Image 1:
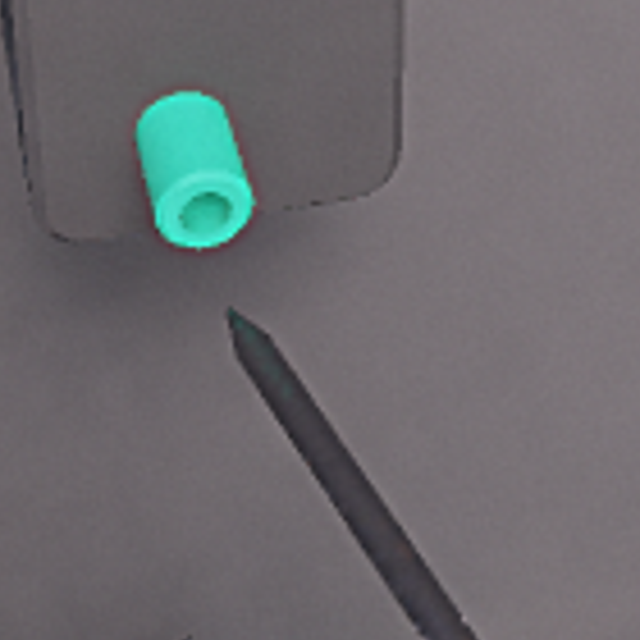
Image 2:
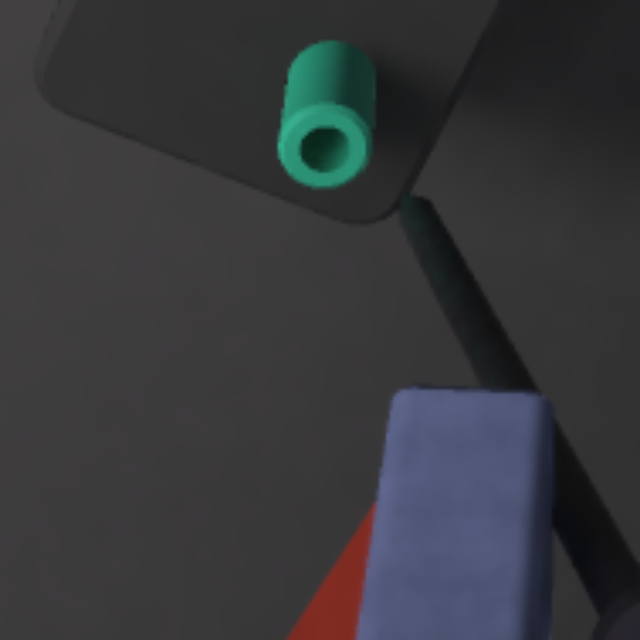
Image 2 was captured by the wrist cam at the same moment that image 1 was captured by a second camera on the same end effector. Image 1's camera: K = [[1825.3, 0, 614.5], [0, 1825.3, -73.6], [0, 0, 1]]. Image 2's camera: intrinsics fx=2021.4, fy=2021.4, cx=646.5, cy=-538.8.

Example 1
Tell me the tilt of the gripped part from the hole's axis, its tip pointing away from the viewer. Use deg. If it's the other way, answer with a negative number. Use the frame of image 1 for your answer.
-8
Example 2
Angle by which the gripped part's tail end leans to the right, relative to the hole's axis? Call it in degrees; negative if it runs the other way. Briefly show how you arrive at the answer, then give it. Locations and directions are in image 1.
Tip at (227, 309)
20 mm back along its center line: (390, 550)
If it were straight, that would be at (298, 558)
The difference has a component of 91.5 px to the right
At about 19.26 px/mm, that's 91.5 / 19.26 = 4.8 mm
Its tail end leans asin(4.8 / 20) = 14° that way, so its tip points to the left
Final answer: 14
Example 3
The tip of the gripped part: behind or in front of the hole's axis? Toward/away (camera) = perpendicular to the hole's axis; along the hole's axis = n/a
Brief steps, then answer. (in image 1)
Image 1: tip at (227, 309), hole at (205, 213)
Image 2: tip at (405, 196), hole at (325, 149)
Let g be the gap along the axis, d the offset away from image 1's camera, and s the offset to the right in image 1
s ≈ -0.3 mm
In image 1 it looks 6.0 mm out along the axis: 0.64 g + 0.77 d = 6.0
In image 2 it looks 5.2 mm across the axis (right is positive): 0.99 d + 0.16 s = 5.2
Solving: g = 3.0 mm, d = 5.3 mm
Final answer: Behind
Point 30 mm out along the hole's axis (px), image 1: (316, 598)
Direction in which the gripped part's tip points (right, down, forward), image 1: [-0.57, -0.52, 0.63]
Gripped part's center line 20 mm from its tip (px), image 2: (476, 325)
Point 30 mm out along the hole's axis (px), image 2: (292, 472)
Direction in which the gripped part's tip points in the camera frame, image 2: [-0.30, 0.00, 0.95]
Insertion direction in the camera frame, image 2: [-0.10, -0.19, 0.98]
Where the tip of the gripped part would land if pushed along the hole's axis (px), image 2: (406, 171)
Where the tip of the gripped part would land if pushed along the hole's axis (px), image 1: (219, 279)
